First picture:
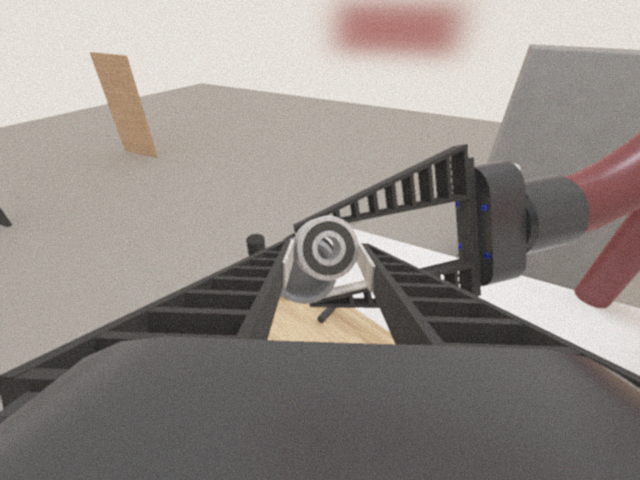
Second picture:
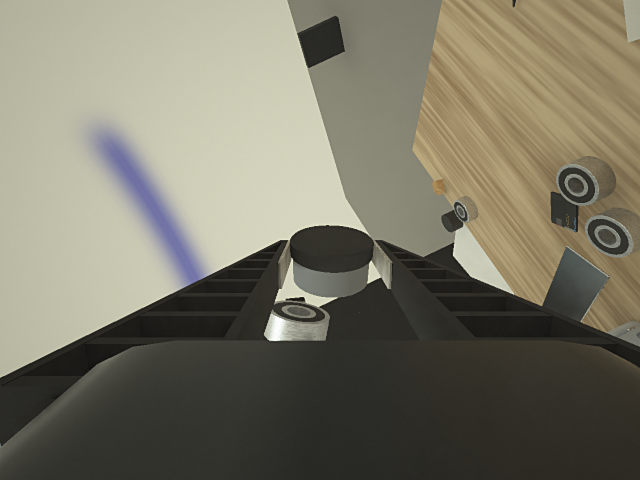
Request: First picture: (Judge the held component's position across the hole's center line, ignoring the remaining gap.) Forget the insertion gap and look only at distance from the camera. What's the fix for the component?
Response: Move it away from the camera.
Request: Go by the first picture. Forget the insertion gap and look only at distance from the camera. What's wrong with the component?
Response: Too close to the camera.
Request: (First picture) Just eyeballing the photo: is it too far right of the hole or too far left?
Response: It's too far right.
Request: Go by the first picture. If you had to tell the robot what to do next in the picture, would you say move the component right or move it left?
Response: I'd say move it left.
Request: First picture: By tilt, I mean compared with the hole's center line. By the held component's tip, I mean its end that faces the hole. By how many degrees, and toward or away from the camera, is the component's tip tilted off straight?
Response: 13 degrees, away from the camera.
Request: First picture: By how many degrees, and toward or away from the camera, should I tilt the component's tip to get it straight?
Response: 13 degrees, toward the camera.
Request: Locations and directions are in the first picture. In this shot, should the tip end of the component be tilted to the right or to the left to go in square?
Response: It should be tilted to the right.
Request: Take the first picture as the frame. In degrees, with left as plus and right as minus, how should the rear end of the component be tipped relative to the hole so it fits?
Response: +13°
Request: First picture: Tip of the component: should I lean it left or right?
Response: Right.
